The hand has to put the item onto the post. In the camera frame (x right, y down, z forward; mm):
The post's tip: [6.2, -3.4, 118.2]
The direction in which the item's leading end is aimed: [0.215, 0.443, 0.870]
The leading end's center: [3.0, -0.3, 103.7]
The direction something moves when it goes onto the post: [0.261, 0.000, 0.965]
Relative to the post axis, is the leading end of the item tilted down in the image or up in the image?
down

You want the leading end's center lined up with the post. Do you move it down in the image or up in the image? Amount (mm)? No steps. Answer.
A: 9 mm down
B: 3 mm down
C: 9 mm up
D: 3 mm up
D

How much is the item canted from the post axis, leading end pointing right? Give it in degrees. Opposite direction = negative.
-1
